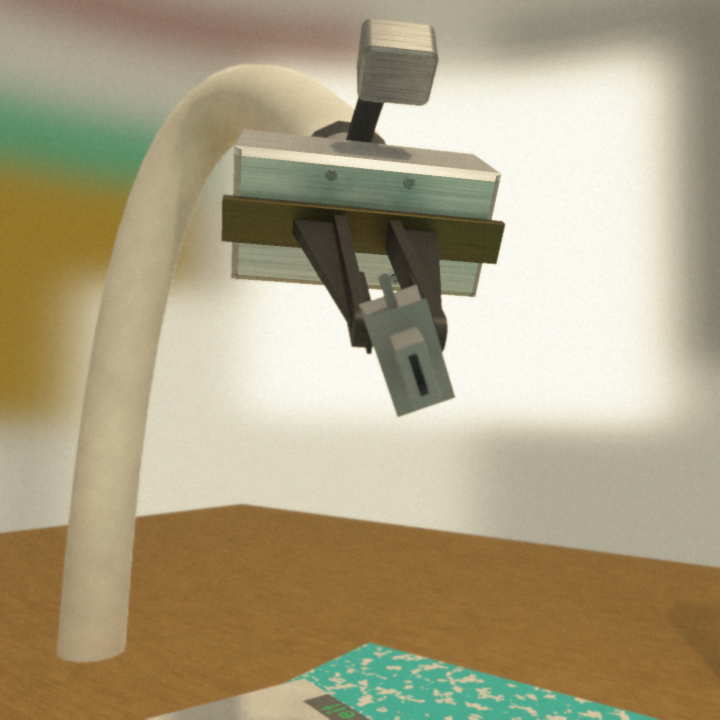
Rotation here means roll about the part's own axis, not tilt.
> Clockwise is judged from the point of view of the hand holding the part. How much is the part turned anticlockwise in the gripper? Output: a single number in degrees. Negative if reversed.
-24
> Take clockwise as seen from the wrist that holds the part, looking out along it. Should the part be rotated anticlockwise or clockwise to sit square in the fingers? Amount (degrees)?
Anticlockwise, 24°
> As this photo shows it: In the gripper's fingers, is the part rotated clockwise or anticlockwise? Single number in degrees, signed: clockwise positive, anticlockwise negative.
-24
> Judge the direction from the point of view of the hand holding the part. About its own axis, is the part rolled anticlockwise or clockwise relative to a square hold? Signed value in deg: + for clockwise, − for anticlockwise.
24
